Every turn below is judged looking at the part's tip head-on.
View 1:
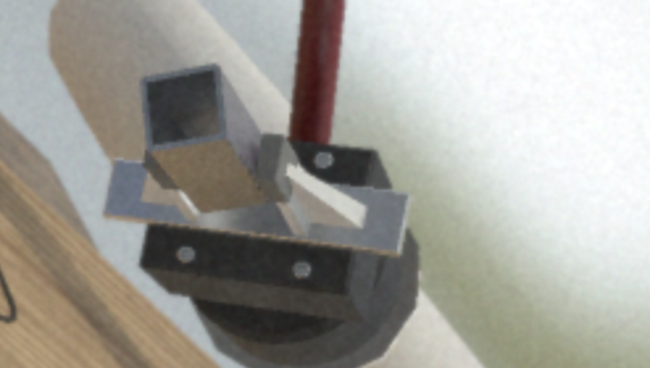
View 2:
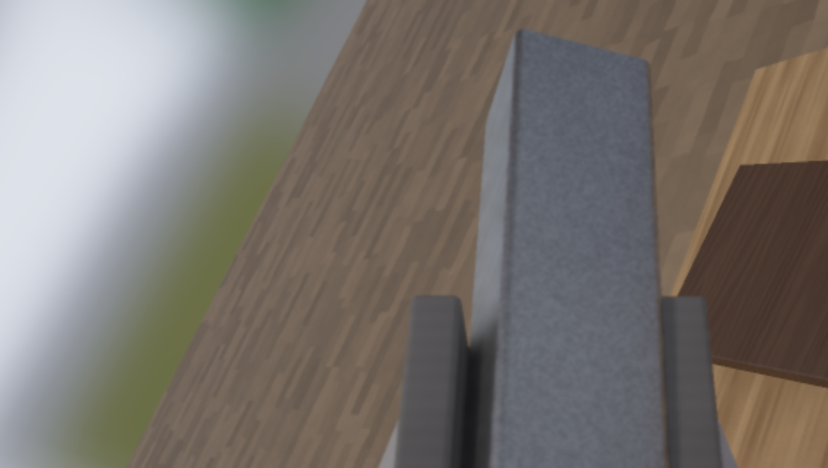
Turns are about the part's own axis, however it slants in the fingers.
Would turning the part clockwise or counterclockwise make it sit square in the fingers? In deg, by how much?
17° clockwise

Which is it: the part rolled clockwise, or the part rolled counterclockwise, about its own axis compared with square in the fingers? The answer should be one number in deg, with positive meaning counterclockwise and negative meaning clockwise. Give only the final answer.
17
